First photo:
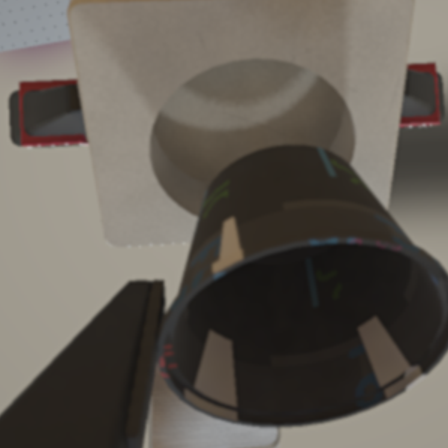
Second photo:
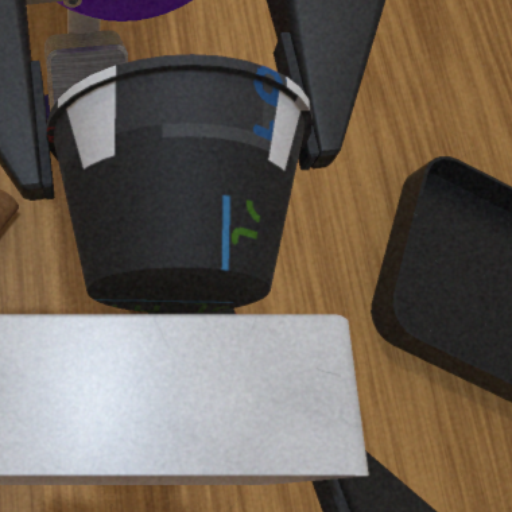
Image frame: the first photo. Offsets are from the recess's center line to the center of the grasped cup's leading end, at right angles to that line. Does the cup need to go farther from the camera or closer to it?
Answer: Closer to the camera, by 9.8 mm.
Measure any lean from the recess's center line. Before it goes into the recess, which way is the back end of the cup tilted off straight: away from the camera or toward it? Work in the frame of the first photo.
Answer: The back end is tilted 3.8° away from the camera.
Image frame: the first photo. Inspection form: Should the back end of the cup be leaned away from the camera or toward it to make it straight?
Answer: The back end should be leaned 3.8° toward the camera.
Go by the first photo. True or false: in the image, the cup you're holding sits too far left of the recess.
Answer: False
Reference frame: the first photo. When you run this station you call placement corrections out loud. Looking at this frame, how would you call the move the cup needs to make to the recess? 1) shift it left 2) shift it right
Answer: 1
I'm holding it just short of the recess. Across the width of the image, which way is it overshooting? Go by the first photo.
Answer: To the right.
